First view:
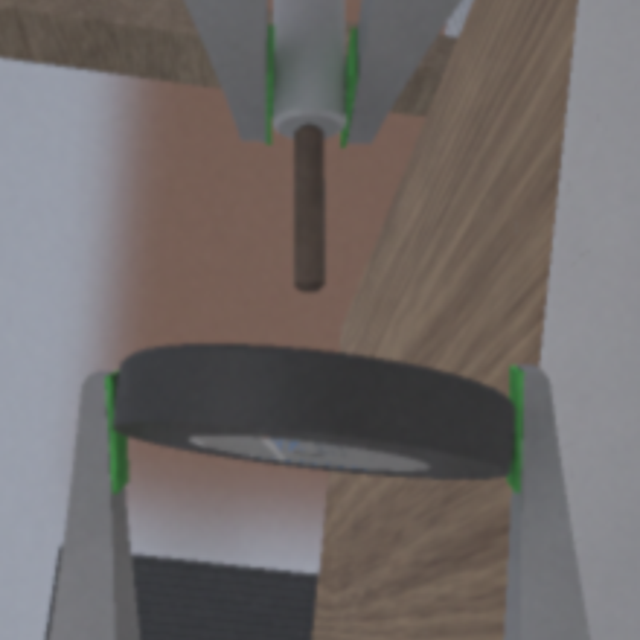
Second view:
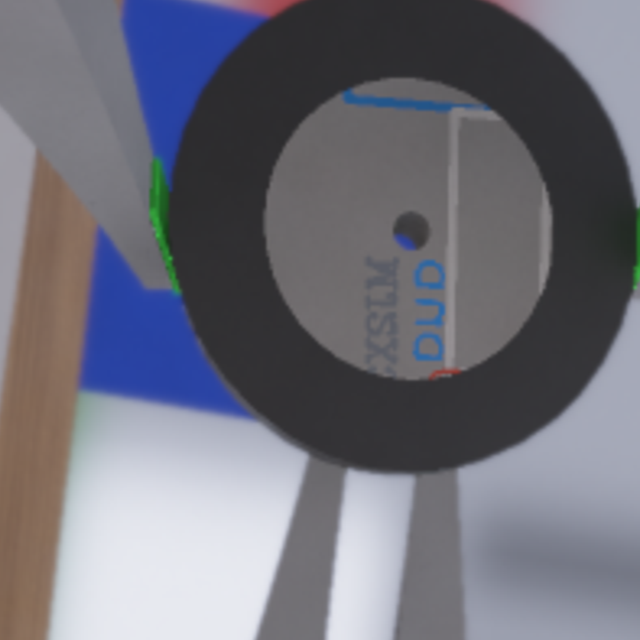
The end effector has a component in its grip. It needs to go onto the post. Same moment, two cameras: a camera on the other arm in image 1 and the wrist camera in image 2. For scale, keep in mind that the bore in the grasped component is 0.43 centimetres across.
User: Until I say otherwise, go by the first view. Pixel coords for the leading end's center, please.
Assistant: (317, 387)
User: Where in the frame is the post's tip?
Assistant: (309, 290)
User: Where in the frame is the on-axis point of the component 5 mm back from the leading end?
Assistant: (312, 422)
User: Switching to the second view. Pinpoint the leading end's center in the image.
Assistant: (399, 253)
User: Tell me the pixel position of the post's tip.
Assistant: (397, 360)
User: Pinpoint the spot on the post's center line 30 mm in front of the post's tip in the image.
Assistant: (408, 298)
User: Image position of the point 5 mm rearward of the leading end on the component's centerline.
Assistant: (405, 242)
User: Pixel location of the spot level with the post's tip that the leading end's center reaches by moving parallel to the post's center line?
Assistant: (395, 280)
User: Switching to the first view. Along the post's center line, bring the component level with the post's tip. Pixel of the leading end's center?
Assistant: (316, 307)
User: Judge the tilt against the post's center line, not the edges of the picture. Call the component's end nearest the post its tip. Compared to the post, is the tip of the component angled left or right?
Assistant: Right.
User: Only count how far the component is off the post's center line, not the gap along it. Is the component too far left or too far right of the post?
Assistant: right
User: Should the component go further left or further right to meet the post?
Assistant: left
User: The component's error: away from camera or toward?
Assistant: Away from the camera.
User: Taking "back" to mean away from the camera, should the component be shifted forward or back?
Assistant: forward
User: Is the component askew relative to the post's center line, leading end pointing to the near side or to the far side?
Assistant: Far side
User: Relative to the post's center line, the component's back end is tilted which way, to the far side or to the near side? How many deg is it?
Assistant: Near side, 2°
